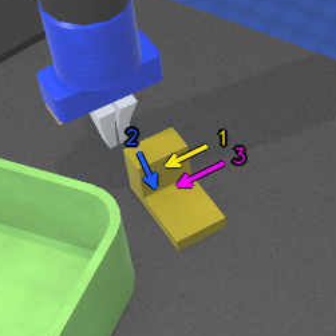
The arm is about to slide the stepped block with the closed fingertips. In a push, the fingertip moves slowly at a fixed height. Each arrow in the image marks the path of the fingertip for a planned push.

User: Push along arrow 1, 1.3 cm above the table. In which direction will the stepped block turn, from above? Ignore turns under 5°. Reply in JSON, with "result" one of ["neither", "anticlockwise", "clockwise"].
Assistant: {"result": "anticlockwise"}
